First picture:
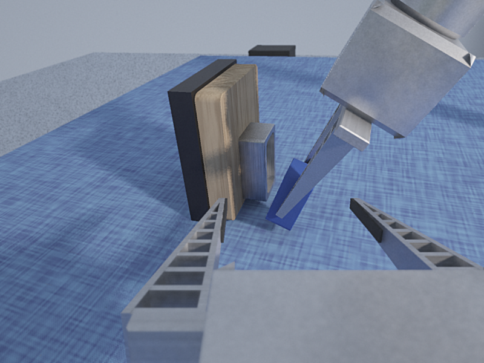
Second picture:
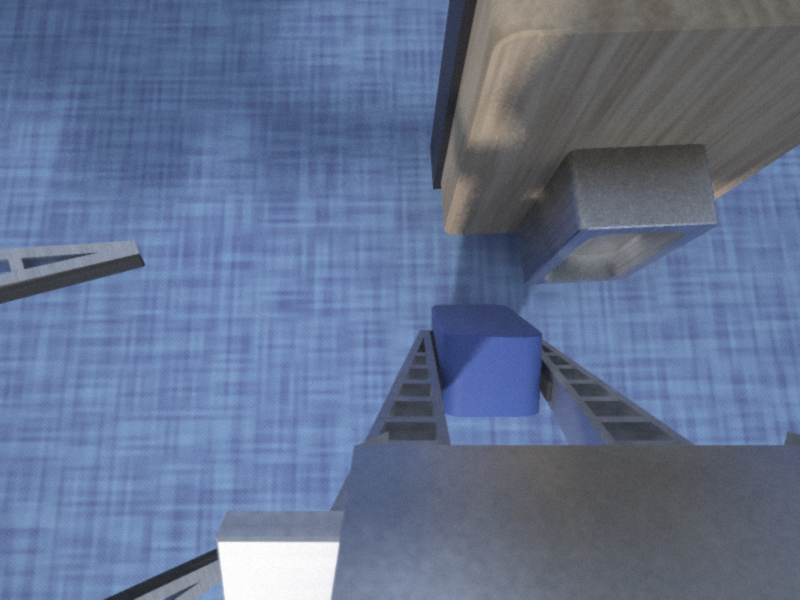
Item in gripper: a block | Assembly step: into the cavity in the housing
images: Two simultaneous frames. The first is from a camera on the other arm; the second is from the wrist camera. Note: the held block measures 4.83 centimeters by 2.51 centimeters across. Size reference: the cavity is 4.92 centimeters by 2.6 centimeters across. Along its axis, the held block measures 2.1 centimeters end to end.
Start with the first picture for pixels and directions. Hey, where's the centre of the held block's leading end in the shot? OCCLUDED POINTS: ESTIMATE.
(278, 188)
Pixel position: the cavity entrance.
(270, 163)
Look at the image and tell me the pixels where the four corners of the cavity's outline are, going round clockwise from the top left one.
(274, 130), (274, 179), (267, 195), (266, 143)
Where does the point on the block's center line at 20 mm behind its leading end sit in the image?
(304, 200)
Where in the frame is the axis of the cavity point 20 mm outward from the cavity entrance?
(294, 165)
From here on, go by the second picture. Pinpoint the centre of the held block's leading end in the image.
(479, 317)
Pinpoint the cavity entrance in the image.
(605, 259)
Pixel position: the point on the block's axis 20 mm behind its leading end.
(478, 384)
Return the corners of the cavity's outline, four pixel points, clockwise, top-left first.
(539, 281), (592, 234), (694, 230), (614, 277)
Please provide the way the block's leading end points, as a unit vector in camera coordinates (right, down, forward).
[0.00, -0.99, -0.15]
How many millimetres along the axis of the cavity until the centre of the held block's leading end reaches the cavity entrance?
15.8 mm
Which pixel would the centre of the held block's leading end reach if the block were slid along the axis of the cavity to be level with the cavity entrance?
(475, 264)
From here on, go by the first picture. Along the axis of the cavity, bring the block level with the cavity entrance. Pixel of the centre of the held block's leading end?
(258, 186)
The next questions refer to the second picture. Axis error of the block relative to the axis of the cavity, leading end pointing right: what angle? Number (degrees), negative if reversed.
8
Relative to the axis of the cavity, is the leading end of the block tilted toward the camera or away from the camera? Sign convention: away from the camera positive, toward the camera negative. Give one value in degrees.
-19
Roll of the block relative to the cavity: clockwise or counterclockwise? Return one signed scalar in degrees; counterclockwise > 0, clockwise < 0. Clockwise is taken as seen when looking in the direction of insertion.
0
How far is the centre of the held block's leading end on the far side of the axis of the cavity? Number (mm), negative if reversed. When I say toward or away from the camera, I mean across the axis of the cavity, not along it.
-13.1
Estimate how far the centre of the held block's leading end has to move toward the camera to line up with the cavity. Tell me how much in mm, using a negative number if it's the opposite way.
-13.1
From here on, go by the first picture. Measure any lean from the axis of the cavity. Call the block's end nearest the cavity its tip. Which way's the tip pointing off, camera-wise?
Toward the camera.
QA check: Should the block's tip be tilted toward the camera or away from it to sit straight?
The tip should be tilted 9° away from the camera.
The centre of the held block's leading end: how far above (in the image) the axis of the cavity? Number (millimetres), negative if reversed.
-19.4
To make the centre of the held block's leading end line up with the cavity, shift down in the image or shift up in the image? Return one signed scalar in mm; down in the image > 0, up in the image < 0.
-19.4
